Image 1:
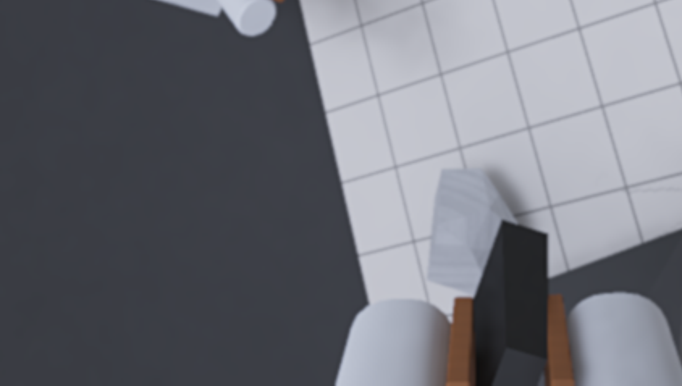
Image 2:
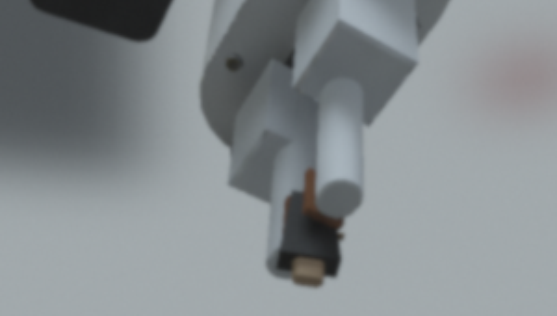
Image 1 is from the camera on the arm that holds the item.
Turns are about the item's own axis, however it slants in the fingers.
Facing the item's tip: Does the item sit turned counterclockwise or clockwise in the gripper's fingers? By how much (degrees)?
Counterclockwise, 20°
